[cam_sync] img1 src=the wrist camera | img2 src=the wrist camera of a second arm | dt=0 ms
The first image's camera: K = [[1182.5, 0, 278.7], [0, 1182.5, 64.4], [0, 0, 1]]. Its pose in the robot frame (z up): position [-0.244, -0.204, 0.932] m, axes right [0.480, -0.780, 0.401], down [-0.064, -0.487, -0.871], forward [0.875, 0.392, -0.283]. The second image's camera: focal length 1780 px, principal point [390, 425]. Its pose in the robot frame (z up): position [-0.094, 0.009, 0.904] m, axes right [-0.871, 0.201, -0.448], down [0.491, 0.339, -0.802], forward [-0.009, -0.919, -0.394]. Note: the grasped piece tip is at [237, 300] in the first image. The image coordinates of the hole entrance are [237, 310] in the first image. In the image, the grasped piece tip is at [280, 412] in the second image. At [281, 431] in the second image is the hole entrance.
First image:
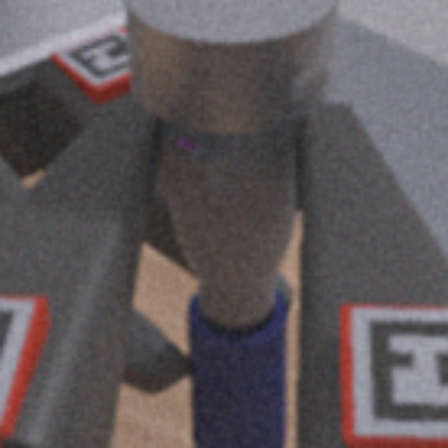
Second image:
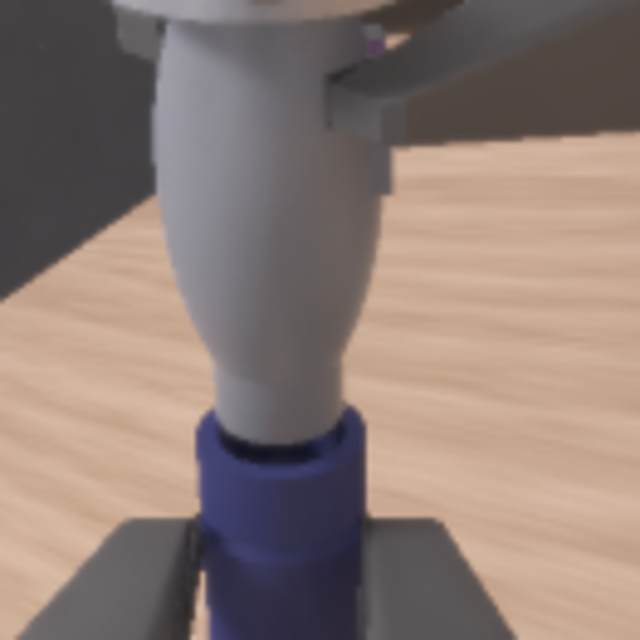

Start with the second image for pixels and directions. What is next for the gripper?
It's lined up and straight, so push it straight in.

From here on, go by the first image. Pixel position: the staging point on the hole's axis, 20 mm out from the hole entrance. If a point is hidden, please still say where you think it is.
[235, 211]

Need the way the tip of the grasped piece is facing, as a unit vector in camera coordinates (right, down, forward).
[-0.01, 0.84, 0.54]

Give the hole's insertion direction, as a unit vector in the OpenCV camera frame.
[-0.01, 0.84, 0.54]

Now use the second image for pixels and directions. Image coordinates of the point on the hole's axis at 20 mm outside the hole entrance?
[273, 237]

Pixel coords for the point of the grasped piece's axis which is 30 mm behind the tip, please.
[267, 106]

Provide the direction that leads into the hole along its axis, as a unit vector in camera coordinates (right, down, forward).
[0.00, 0.85, 0.53]

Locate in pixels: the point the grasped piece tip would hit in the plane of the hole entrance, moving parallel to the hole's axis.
[280, 431]

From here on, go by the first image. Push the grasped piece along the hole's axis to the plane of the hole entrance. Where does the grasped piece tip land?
[237, 310]
